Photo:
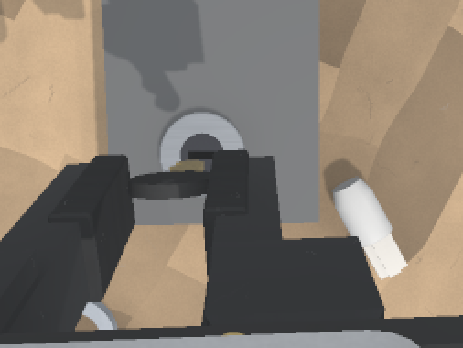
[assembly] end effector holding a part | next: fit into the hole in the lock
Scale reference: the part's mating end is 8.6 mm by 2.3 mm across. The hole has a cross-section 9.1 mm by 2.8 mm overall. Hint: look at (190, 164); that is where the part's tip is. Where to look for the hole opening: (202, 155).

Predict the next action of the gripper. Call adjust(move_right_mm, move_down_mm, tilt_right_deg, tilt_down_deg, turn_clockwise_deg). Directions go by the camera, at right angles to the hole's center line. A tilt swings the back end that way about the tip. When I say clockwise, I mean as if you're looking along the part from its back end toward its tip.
adjust(1.5, -0.1, 0, 1, 1)
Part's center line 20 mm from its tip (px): (181, 174)
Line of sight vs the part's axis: 10 deg
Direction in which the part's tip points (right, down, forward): [0.00, -0.10, 0.99]
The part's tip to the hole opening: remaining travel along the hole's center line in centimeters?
Hard to tell from nearly end-on: roughly 0.4 to 2.5 cm. A side view would help.
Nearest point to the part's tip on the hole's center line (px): (195, 163)
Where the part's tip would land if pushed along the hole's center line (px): (197, 155)
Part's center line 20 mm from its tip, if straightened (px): (181, 175)
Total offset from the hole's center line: 0.2 cm
